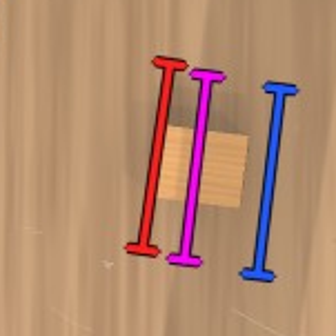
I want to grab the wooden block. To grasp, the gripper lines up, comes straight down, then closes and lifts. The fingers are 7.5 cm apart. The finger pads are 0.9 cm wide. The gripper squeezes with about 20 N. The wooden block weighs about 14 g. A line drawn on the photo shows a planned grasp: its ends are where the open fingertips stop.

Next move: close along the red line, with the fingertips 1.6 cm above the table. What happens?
It's held firmly, and lifts cleanly.
